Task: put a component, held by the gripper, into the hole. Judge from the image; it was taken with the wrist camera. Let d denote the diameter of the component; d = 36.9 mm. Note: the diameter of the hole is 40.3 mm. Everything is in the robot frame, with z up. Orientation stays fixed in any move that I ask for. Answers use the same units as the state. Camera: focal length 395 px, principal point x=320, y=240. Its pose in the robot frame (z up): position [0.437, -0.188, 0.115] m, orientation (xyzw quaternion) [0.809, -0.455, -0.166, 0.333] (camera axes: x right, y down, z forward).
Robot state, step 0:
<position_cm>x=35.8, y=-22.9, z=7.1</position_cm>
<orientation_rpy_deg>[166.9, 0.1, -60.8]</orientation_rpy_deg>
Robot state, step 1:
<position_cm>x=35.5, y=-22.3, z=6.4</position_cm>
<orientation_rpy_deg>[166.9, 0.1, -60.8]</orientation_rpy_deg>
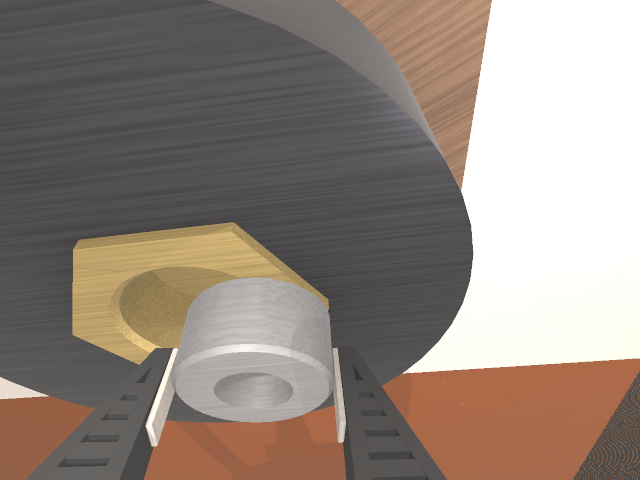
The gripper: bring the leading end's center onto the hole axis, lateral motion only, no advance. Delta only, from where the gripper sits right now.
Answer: x=-0.9, y=1.4, z=0.0

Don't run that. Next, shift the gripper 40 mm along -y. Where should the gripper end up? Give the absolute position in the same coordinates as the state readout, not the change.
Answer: x=35.5, y=-26.3, z=6.4

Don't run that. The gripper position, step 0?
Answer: x=35.8, y=-22.9, z=7.1
